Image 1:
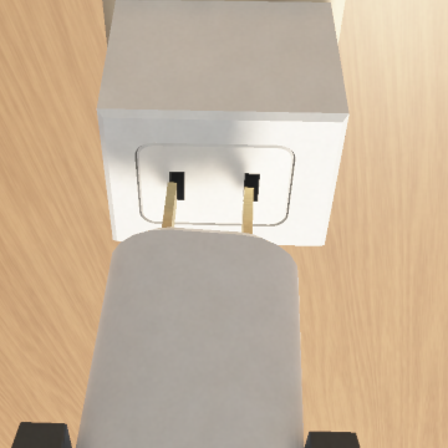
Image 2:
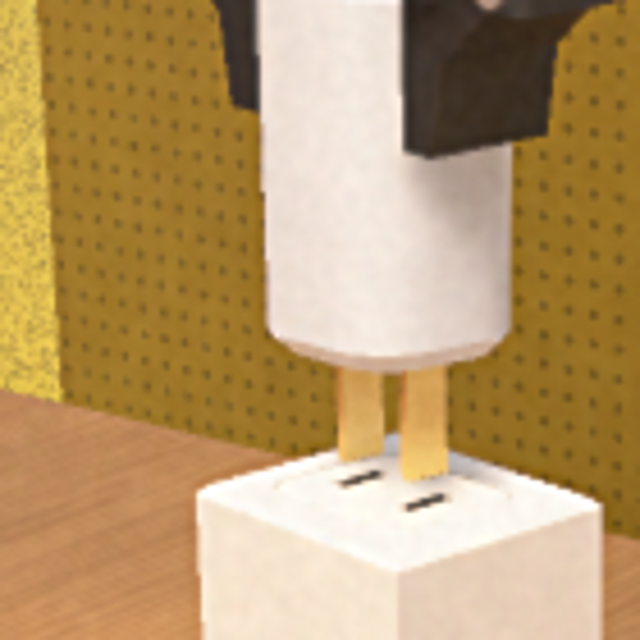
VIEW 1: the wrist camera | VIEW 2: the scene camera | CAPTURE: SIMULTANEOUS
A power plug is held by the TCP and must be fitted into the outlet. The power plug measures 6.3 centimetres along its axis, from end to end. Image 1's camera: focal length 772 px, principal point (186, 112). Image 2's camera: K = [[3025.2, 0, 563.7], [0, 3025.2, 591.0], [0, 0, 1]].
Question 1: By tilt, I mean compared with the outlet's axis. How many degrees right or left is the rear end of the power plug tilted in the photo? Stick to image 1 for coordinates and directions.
2° left.

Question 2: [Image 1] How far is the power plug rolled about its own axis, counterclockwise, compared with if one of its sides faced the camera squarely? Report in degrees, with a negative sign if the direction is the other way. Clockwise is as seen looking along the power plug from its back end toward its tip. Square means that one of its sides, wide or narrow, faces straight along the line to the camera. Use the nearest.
1

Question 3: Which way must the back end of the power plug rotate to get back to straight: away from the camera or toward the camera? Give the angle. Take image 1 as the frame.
Away from the camera, 2°

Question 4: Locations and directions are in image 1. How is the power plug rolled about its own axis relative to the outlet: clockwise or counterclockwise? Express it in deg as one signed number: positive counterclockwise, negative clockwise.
-1

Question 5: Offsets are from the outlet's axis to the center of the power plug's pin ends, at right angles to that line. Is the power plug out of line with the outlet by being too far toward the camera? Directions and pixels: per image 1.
Yes

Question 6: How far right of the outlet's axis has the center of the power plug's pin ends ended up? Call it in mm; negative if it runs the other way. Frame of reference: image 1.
-0.7
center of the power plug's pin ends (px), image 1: (209, 196)
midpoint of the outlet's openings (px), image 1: (214, 186)
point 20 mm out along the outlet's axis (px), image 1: (212, 287)
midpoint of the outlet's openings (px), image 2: (392, 491)
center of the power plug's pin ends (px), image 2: (392, 468)
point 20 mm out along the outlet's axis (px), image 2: (388, 340)
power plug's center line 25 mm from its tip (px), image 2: (388, 276)
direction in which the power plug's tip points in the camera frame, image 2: [0.00, 0.95, 0.31]
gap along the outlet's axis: 2.7 mm
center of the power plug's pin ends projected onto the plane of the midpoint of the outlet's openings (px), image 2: (392, 488)
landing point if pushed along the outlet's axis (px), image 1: (210, 184)

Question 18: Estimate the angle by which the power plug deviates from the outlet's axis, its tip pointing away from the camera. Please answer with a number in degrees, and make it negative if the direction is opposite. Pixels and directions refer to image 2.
-3

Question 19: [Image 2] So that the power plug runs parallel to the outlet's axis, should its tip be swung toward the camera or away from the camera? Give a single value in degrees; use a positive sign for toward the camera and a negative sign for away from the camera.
-3
